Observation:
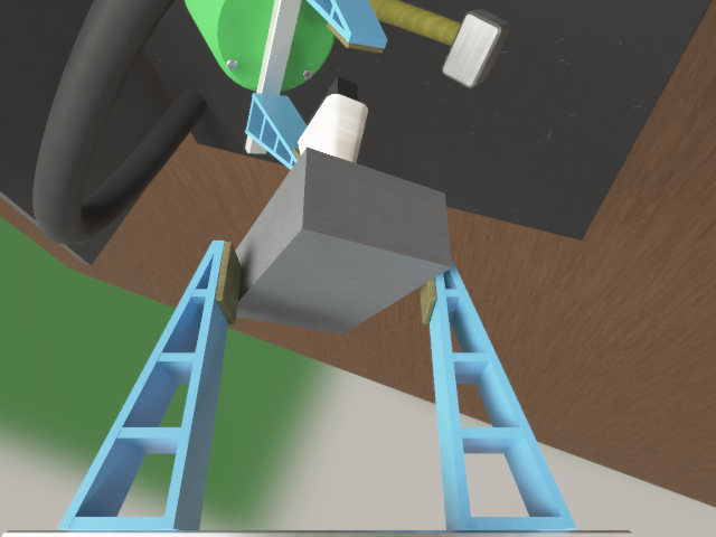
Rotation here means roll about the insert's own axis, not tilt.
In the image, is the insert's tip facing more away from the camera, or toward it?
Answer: away
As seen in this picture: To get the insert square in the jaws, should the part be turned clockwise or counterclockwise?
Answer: counterclockwise
